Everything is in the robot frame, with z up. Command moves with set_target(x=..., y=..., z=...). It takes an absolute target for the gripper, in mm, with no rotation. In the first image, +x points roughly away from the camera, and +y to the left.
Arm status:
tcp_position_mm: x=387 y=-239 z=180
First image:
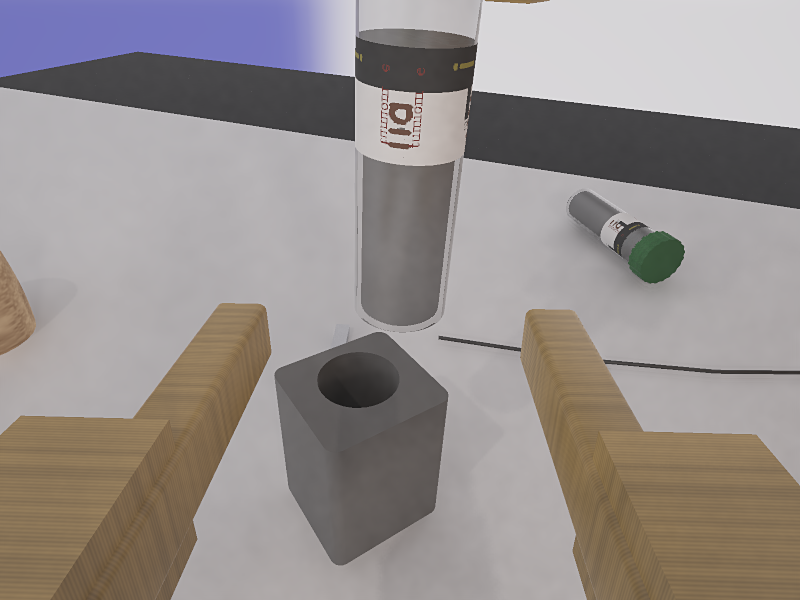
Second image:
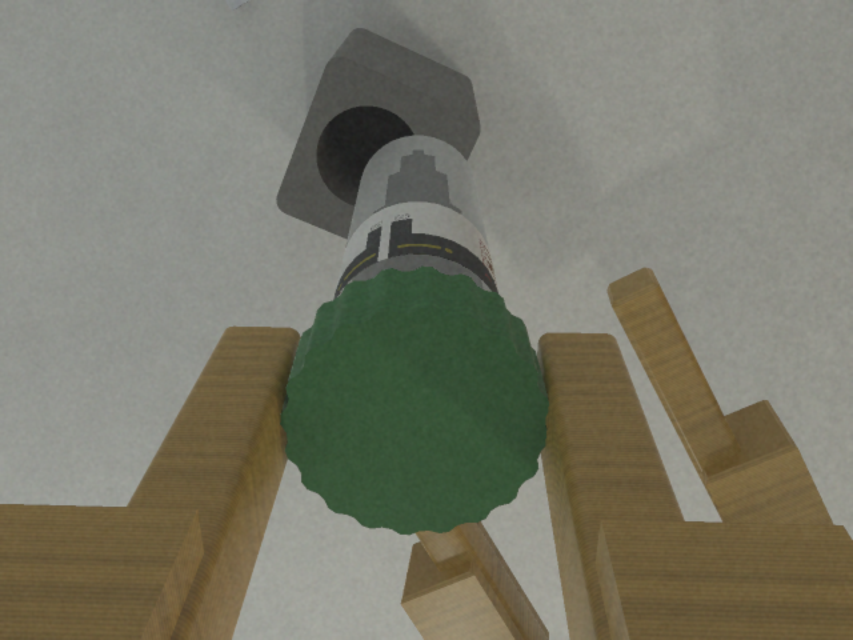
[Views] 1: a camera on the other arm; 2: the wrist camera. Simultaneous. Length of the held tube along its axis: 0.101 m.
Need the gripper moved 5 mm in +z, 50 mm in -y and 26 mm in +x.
set_target(x=413, y=-289, z=185)
